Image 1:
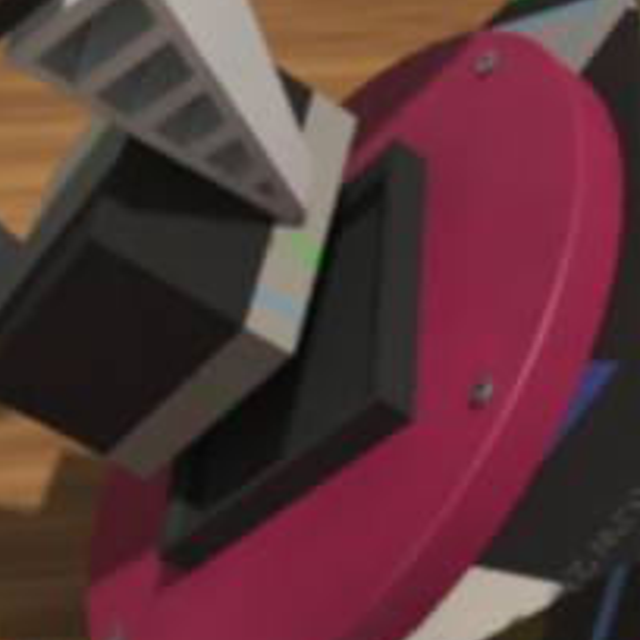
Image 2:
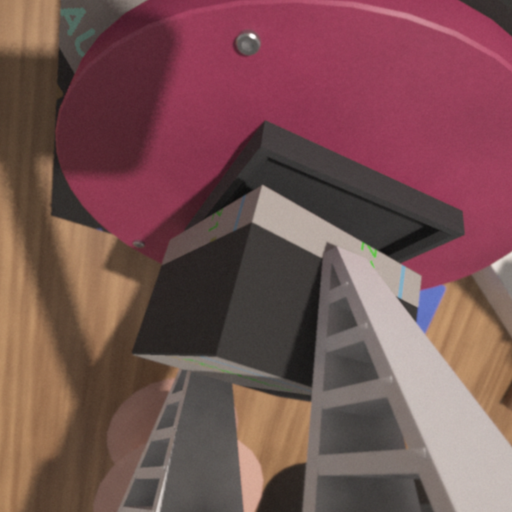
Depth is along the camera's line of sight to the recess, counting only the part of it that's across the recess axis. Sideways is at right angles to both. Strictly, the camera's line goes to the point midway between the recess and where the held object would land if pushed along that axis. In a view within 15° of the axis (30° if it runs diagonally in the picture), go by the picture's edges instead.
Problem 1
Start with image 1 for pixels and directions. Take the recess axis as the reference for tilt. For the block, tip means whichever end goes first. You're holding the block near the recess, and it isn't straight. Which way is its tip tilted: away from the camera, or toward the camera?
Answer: toward

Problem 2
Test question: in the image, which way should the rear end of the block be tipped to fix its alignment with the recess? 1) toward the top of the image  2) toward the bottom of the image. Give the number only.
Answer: 1

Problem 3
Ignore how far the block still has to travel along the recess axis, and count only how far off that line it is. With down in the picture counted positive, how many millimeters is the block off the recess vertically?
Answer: -4.7 mm

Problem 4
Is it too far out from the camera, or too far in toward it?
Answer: Too far out from the camera, 5.1 mm.

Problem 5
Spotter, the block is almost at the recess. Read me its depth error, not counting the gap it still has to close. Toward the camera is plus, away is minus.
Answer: -5.1 mm
